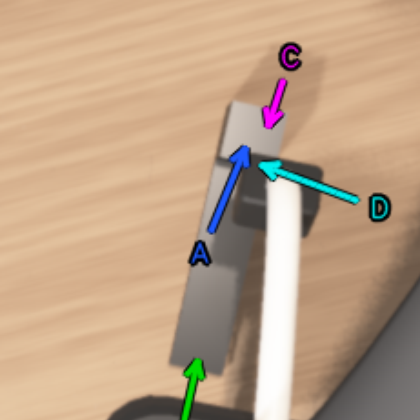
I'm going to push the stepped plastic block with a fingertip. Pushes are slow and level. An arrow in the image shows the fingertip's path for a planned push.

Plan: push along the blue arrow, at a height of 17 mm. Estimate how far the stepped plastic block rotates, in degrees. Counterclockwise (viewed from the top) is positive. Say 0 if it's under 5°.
0
